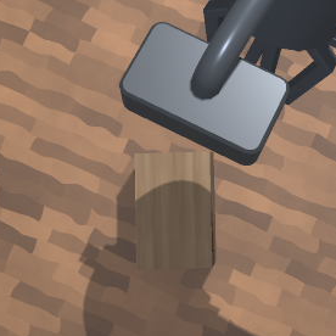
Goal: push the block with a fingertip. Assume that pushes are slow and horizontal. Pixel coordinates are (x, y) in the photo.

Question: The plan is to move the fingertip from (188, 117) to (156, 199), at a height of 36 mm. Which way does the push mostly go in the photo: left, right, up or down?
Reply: down

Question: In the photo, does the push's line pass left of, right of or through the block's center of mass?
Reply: Left of it

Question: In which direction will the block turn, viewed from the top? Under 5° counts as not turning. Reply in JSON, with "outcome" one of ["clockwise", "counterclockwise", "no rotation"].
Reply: {"outcome": "counterclockwise"}
